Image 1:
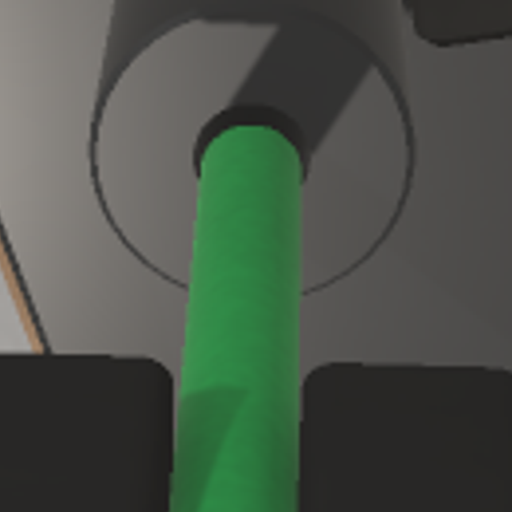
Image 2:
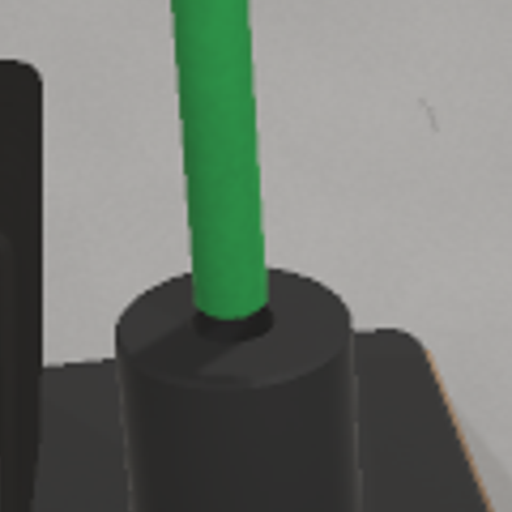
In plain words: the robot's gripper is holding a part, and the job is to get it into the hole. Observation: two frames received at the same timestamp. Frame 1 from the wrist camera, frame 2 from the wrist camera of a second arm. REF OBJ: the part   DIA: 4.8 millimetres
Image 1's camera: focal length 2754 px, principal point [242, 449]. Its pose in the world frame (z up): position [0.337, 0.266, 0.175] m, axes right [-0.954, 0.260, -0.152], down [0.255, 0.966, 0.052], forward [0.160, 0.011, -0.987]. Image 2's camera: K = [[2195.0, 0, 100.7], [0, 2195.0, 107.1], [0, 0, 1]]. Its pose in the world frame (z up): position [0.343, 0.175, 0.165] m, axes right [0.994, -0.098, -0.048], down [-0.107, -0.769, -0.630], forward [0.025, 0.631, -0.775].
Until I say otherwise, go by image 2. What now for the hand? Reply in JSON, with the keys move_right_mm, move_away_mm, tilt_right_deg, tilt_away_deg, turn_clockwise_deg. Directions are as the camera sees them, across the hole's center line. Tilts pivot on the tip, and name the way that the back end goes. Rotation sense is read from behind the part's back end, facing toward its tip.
{"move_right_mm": 0.0, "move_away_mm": 0.0, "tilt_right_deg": 0, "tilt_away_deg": 0, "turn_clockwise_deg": 0}
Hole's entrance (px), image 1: [251, 158]
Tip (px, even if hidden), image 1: [251, 167]
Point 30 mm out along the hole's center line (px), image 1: [237, 459]
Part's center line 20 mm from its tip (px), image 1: [241, 353]
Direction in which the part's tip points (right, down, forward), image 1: [0.02, -0.47, 0.88]
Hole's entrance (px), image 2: [232, 321]
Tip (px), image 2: [231, 307]
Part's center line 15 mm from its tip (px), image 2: [216, 99]
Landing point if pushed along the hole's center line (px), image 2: [232, 320]
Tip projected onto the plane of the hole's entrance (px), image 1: [251, 158]
